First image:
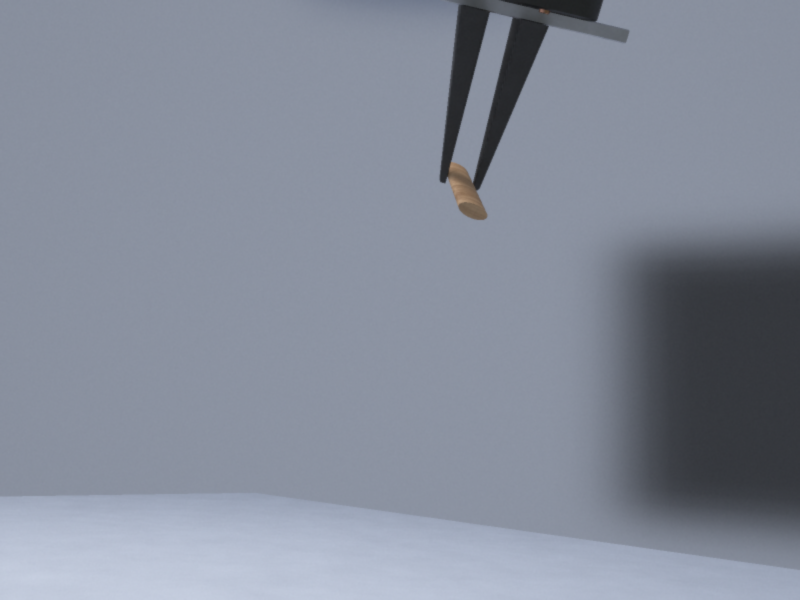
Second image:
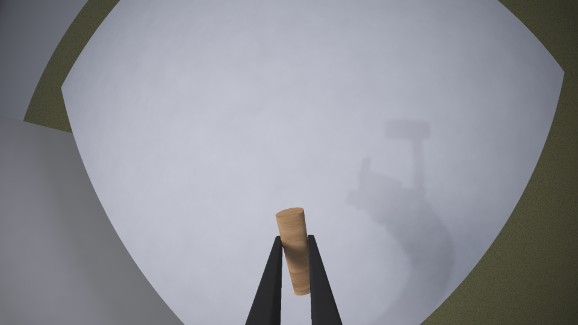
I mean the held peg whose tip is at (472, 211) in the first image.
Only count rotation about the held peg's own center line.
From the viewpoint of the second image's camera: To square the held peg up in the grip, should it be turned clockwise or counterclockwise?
clockwise

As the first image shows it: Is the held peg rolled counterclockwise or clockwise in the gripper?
clockwise

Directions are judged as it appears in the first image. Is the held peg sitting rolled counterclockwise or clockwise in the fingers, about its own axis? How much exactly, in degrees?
clockwise, 12 degrees
